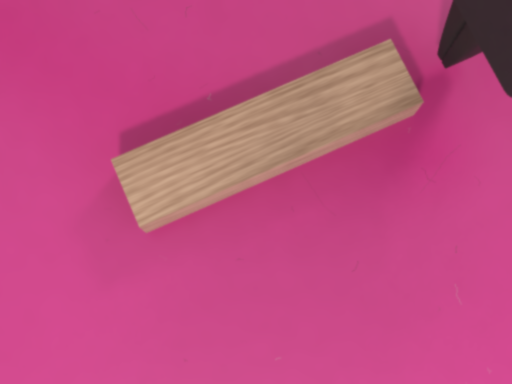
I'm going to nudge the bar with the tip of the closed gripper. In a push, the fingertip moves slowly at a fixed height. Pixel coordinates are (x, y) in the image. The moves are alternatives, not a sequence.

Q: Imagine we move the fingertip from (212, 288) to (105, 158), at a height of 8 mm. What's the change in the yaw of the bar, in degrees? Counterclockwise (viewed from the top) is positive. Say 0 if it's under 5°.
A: -26

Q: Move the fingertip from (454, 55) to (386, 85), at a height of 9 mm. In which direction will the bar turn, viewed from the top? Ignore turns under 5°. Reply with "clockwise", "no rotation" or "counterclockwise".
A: no rotation

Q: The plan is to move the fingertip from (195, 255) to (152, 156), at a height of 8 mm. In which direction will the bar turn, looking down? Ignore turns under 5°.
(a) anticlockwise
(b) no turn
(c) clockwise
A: c

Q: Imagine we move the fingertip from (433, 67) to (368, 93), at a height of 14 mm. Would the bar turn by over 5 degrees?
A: No

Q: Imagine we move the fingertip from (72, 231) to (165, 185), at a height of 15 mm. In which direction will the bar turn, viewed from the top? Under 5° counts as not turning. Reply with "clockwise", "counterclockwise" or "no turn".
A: no turn

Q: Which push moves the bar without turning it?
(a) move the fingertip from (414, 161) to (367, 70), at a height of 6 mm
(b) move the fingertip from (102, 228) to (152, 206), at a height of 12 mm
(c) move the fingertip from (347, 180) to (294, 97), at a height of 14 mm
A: (b)

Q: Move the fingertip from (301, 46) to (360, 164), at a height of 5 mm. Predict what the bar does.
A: It slides, and turns clockwise by about 35° (seen from above).

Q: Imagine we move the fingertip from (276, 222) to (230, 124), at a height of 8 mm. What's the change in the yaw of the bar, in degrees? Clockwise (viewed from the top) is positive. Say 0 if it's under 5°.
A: 26
